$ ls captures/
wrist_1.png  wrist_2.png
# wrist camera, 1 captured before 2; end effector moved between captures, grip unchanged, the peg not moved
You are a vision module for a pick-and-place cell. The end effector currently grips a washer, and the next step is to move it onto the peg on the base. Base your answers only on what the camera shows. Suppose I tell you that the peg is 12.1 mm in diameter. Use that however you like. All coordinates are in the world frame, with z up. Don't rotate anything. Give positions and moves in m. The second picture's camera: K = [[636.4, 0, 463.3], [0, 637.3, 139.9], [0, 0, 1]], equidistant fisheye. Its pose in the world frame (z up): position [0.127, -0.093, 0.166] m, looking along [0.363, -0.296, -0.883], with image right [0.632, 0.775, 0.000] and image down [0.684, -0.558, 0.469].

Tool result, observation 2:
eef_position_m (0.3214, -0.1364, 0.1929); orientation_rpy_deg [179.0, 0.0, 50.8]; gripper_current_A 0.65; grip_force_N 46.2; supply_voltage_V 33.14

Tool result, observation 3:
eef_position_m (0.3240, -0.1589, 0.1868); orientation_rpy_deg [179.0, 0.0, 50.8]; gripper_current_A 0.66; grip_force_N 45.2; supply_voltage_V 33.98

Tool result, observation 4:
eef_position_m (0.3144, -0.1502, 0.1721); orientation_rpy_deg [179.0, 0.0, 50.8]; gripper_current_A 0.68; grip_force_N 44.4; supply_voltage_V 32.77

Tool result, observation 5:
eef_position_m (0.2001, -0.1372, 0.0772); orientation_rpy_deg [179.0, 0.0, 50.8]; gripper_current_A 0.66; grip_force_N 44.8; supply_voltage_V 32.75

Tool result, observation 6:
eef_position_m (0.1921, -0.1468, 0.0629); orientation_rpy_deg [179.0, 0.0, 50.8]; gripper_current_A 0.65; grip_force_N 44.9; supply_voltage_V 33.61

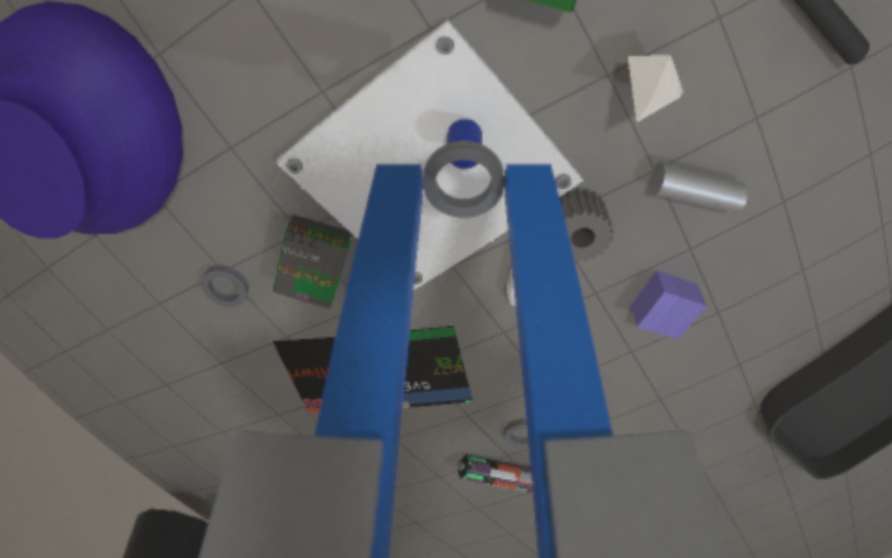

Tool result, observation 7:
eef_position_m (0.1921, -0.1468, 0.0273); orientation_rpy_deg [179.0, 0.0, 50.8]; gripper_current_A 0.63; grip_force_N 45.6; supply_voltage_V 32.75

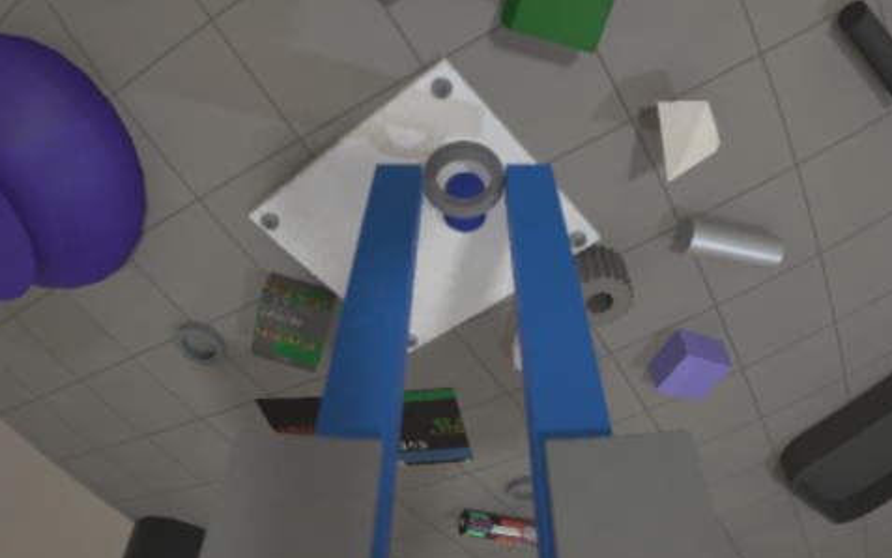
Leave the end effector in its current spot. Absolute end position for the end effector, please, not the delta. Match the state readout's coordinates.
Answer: (0.1921, -0.1468, 0.0273)
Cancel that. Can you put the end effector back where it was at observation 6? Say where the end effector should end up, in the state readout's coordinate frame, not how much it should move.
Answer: (0.1921, -0.1468, 0.0629)
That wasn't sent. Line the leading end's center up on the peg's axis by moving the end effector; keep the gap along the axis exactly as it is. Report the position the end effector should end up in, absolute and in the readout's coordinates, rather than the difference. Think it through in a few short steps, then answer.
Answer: Now at (0.1921, -0.1468, 0.0273)
Move by (0.0126, -0.0098, 0.0000)
x: 0.1921 + 0.0126 = 0.2047
y: -0.1468 - 0.0098 = -0.1566
z: 0.0273 + 0.0000 = 0.0273
So: (0.2047, -0.1566, 0.0273)
